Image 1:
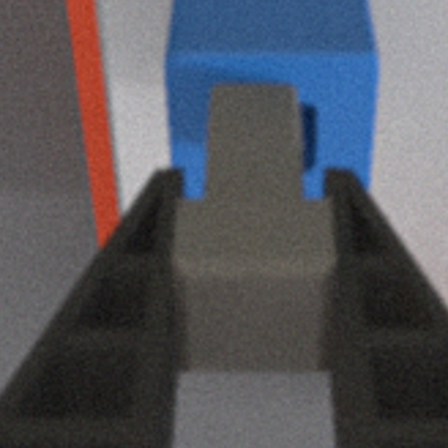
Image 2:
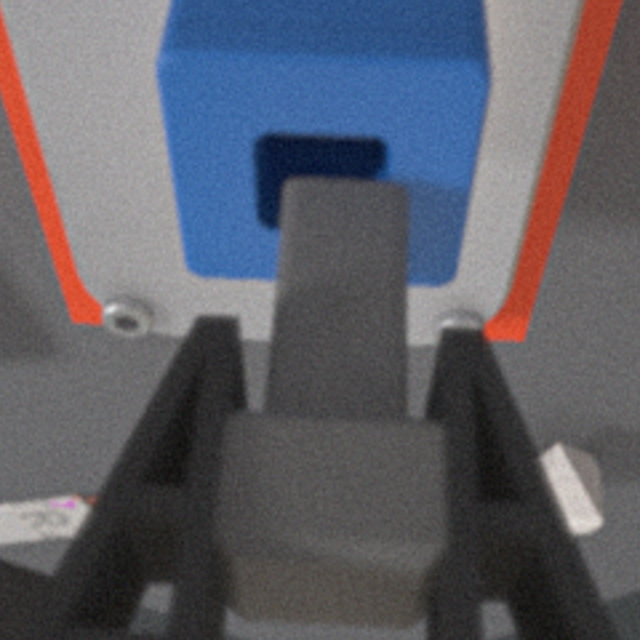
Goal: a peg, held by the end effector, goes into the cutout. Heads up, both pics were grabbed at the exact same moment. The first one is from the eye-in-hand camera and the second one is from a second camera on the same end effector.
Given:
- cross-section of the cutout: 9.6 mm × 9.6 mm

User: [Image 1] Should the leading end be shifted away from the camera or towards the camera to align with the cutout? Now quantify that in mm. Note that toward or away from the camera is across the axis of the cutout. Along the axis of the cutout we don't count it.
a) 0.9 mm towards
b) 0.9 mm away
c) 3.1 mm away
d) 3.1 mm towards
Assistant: c

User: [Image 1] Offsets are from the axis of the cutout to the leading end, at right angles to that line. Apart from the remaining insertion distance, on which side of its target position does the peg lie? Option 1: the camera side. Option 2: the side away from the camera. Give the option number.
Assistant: 1

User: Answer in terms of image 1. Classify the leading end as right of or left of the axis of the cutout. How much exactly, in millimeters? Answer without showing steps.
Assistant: left, 1.8 mm

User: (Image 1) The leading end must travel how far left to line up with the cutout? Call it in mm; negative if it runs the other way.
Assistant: -1.8

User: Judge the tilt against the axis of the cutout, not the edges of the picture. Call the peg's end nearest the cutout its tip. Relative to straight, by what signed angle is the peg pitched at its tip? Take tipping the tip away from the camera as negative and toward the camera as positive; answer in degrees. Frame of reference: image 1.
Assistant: -3°

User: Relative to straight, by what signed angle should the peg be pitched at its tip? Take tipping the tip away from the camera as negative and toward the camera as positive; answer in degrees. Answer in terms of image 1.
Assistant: +3°
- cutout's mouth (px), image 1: (271, 139)
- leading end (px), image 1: (254, 119)
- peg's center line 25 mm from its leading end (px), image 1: (254, 289)
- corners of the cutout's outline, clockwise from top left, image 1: (225, 103), (317, 103), (315, 173), (227, 173)
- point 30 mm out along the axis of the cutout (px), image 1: (274, 370)
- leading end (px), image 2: (345, 222)
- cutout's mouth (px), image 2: (321, 186)
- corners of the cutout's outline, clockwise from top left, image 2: (252, 132), (392, 137), (383, 235), (258, 230)
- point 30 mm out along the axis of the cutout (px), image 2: (297, 567)
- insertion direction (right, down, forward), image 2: [0.05, -0.81, 0.58]
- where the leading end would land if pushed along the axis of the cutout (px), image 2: (345, 217)
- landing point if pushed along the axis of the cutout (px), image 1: (254, 116)

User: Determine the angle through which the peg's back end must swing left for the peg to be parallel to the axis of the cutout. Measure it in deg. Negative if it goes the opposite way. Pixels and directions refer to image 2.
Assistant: 0
